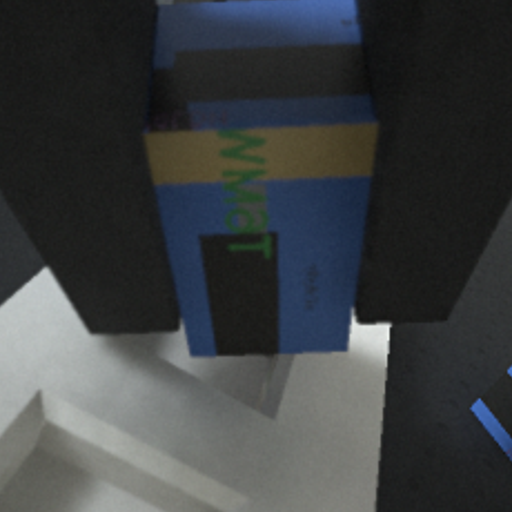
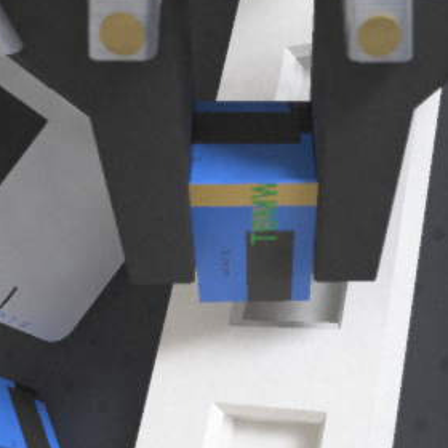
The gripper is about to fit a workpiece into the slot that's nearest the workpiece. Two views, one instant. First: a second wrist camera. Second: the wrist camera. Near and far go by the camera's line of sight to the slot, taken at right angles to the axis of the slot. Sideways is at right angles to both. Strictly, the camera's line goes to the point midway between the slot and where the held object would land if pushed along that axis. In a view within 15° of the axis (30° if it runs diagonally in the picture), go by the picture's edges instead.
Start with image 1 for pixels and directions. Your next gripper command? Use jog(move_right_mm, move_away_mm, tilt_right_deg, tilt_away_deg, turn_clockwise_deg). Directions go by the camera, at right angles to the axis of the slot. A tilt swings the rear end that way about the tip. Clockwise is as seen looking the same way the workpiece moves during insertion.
jog(-3.5, -1.4, 23, 24, 17)
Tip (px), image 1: [266, 298]
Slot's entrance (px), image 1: [213, 327]
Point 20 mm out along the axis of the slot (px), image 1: [302, 158]
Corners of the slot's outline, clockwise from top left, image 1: [167, 258], [290, 331], [265, 406], [116, 322]
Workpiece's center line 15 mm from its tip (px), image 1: [262, 173]
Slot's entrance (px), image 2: [293, 266]
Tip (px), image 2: [254, 261]
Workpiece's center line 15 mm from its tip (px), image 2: [253, 191]
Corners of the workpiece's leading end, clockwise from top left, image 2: [203, 223], [304, 222], [309, 302], [199, 303]
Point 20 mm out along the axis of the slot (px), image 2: [226, 214]
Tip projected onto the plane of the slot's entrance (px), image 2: [272, 274]
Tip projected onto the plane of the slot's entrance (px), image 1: [243, 338]

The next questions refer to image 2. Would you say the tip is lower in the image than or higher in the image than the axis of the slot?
Lower
